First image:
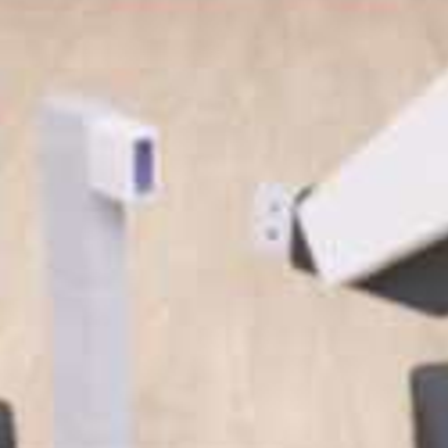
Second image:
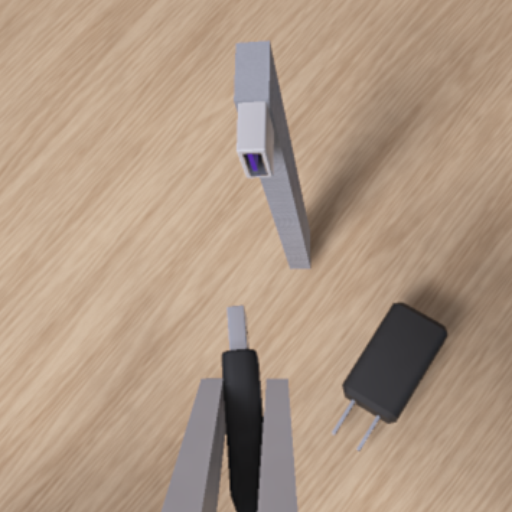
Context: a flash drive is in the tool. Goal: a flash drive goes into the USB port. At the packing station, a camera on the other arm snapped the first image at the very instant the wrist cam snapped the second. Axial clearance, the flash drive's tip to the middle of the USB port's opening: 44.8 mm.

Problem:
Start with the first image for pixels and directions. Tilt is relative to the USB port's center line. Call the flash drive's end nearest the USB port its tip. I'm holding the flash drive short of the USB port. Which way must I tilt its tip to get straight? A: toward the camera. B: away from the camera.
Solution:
B
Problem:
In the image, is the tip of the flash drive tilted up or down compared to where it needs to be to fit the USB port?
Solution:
down
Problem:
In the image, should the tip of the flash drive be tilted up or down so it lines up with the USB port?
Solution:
up
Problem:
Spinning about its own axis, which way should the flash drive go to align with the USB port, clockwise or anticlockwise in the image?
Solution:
It should go anticlockwise.
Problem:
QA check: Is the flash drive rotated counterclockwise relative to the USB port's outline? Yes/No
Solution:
No
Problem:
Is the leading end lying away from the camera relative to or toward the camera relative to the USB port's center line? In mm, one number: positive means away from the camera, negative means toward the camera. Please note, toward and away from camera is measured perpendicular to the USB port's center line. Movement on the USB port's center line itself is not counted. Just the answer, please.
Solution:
-4.1
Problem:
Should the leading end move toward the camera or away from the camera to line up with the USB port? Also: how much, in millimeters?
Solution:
Away, 4.1 mm
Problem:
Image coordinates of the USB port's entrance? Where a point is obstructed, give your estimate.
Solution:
(143, 167)
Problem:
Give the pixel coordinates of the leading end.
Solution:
(261, 213)
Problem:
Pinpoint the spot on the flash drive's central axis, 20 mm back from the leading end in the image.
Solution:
(337, 237)
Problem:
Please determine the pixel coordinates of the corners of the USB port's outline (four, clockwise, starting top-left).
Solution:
(133, 141), (152, 137), (153, 192), (135, 197)
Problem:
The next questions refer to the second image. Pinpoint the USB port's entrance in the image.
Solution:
(255, 164)
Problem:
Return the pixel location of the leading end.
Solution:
(237, 312)
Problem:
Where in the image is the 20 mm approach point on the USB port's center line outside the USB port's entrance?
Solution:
(254, 228)
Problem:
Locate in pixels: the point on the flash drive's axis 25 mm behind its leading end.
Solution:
(244, 405)
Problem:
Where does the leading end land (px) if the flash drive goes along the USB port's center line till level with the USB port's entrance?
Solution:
(241, 162)
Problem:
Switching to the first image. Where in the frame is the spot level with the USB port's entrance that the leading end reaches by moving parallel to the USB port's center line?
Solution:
(129, 162)
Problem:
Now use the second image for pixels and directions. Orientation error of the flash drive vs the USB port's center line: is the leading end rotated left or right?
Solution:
Left
